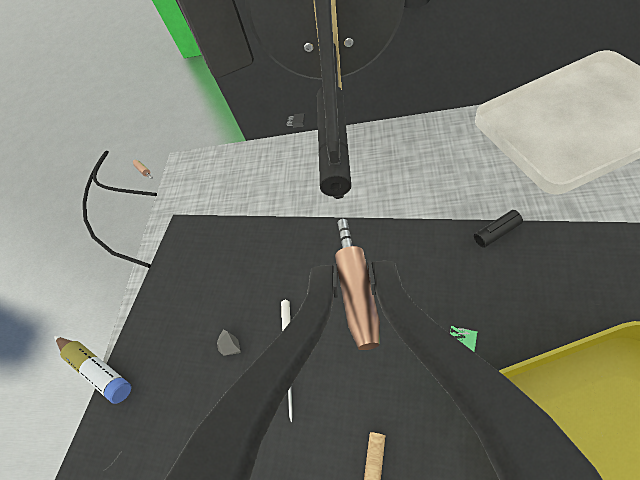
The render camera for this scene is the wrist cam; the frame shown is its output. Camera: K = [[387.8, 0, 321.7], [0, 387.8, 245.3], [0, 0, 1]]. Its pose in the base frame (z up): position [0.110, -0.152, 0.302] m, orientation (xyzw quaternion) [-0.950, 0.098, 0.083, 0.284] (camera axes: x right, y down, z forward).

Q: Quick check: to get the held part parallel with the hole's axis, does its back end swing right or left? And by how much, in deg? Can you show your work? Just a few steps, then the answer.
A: Tip at (342, 220)
30 mm back along its center line: (358, 297)
If it were straight, that would be at (347, 298)
The difference has a component of 10.8 px right
At about 3.2 px/mm, that's 10.8 / 3.2 = 3.4 mm
Its back end leans asin(3.4 / 30) = 7° that way, so its tip points left
Answer: 7 deg left

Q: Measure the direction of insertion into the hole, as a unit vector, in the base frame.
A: [0.11, 0.99, 0.00]

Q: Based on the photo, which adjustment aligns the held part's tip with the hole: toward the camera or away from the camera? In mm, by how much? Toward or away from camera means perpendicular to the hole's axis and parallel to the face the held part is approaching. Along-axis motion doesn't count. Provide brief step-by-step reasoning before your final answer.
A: Tip at (342, 220), hole at (335, 186)
Gap along the axis ≈ 5.8 mm
Pushed straight in, it lands at (341, 208)
Its miss has a component of 21.8 px away from the camera
Scale that way ≈ 1.84 px/mm
Offset = 21.8 / 1.84 = 11.8 mm
Answer: 11.8 mm toward

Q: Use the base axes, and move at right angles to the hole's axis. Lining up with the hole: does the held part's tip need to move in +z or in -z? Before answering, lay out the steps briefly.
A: Move right ≈ -1.5 mm, along [0.98, -0.11, -0.14]
Move away from the camera ≈ -11.9 mm, along [-0.13, 0.02, -0.99]
z: -1.5 × -0.14 + -11.9 × -0.99 = 12.0 mm
Answer: +z

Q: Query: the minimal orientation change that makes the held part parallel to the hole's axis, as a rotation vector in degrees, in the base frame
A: [-1, 0, -6]

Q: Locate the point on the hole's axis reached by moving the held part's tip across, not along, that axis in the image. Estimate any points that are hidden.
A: (336, 199)
